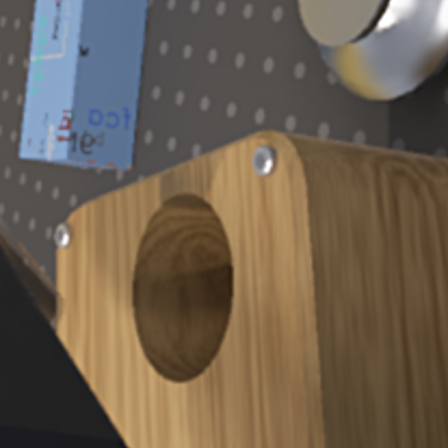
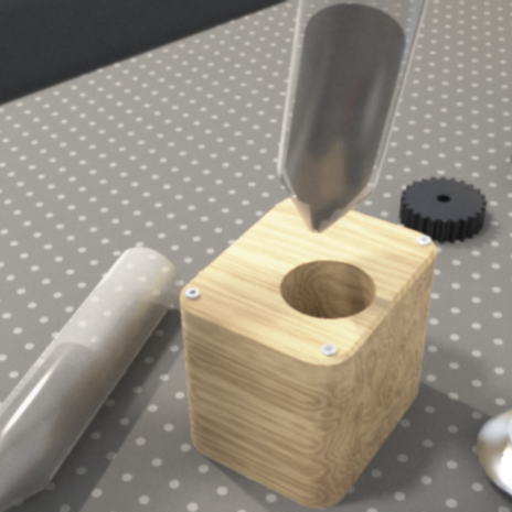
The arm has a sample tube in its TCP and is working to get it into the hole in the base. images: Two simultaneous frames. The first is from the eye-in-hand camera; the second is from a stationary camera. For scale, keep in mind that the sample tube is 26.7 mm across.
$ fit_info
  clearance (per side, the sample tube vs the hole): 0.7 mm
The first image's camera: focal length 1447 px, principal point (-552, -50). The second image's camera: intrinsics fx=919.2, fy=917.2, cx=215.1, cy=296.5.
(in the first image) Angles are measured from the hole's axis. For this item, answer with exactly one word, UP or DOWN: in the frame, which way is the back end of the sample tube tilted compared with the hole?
UP
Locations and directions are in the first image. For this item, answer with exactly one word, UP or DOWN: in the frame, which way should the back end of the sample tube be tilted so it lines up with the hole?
DOWN
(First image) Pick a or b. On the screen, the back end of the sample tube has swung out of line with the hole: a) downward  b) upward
b
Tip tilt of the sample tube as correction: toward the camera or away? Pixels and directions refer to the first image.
As correction, the tip should be tilted 10° toward the camera.
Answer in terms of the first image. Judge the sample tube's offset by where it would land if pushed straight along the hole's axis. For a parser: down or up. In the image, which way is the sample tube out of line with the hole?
down
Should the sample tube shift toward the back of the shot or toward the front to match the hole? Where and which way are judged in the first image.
Toward the front
